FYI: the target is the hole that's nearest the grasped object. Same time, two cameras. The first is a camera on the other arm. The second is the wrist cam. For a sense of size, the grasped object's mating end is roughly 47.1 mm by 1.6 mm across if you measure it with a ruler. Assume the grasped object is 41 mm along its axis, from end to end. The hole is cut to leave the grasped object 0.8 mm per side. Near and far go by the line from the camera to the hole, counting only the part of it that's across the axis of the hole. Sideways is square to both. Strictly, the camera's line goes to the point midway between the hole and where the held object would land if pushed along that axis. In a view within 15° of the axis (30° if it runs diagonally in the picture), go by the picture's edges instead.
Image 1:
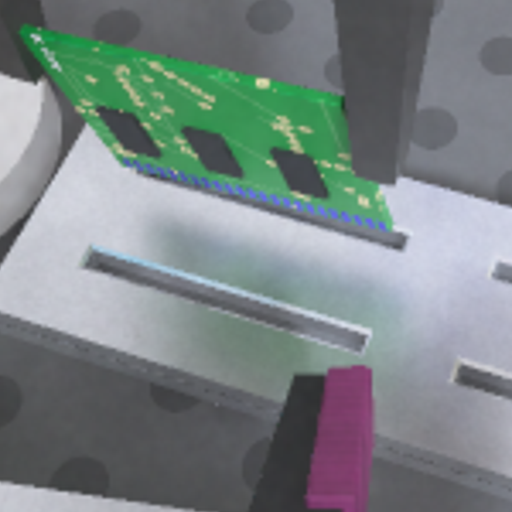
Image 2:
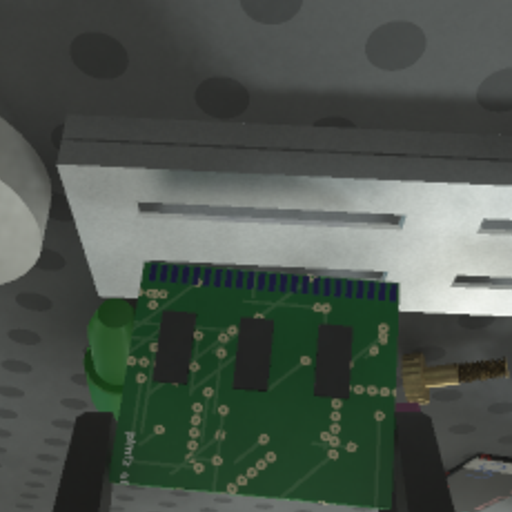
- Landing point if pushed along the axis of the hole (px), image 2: [272, 230]

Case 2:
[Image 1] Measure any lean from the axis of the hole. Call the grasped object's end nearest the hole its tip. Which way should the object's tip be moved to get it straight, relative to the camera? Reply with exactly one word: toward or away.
toward
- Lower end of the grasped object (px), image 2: [271, 273]
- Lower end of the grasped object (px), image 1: [254, 194]
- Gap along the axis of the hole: 10 mm
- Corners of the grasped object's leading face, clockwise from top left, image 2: [146, 261], [397, 281], [395, 285], [147, 265]
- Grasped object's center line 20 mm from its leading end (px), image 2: [260, 375]
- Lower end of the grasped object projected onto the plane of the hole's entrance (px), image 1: [264, 223]
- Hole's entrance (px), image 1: [269, 201]

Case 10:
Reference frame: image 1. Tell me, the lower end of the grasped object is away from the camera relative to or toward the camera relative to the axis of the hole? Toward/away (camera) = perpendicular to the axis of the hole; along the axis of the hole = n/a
Toward

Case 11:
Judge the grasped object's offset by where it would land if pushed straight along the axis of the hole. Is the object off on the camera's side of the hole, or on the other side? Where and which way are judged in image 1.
the camera's side
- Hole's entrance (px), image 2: [269, 216]
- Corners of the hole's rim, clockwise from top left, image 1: [144, 155], [408, 232], [401, 249], [135, 170]
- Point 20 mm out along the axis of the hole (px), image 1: [250, 138]
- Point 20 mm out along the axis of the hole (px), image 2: [265, 309]

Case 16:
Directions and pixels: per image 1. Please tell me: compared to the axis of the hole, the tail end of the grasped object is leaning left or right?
Left
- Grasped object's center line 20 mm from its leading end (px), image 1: [220, 137]

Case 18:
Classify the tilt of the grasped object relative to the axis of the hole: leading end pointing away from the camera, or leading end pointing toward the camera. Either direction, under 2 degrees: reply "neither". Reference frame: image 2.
Toward

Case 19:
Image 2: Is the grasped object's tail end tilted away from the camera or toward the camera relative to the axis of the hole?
Away
